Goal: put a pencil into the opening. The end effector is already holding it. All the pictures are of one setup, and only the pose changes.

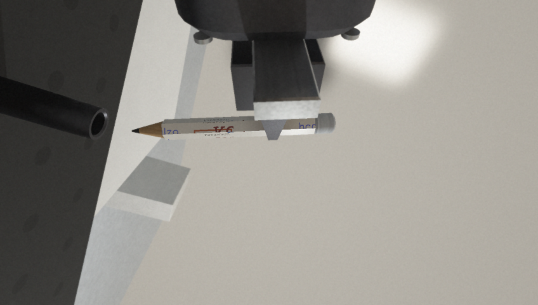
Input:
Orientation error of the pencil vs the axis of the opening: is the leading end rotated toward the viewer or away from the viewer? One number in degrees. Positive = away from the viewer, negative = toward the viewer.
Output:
9

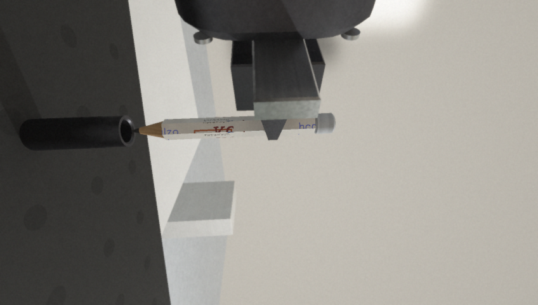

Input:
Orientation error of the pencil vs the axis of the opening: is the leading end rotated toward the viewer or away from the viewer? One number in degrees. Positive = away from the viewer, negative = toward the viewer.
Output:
0

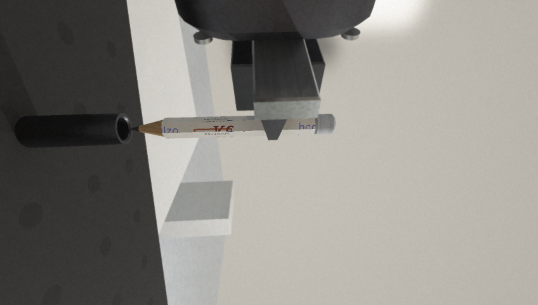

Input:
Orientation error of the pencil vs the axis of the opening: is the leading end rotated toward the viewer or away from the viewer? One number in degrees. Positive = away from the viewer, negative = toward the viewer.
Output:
0

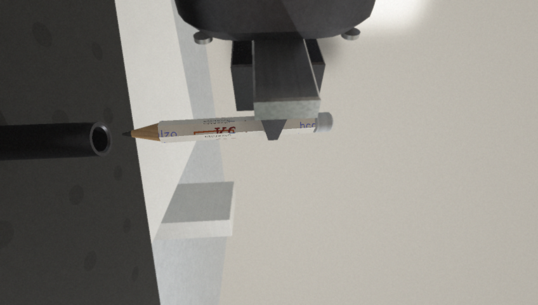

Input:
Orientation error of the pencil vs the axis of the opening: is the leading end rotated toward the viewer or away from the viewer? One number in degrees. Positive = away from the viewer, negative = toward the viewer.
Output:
-9

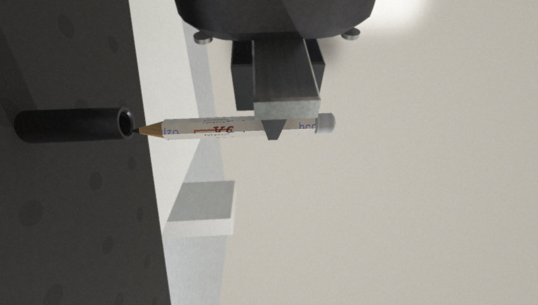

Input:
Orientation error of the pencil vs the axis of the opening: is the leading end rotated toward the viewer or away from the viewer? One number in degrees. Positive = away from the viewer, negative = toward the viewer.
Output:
0

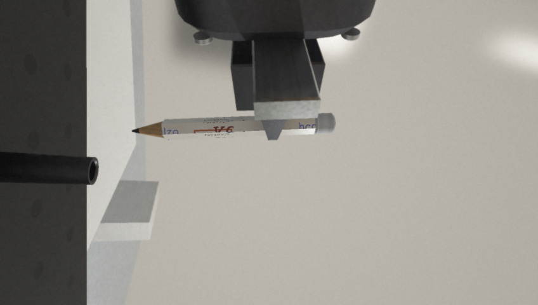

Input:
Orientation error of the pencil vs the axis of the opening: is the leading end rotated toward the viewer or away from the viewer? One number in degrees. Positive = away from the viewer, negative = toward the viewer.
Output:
16

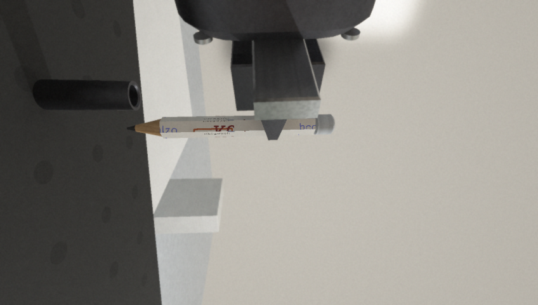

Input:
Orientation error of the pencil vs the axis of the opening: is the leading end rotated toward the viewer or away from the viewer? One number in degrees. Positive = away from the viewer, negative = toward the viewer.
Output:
-2

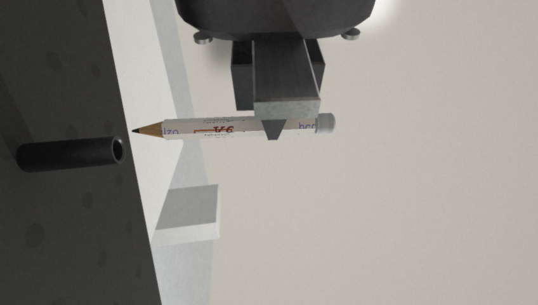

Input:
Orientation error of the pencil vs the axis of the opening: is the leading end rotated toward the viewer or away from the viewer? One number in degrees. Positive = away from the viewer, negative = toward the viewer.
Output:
4
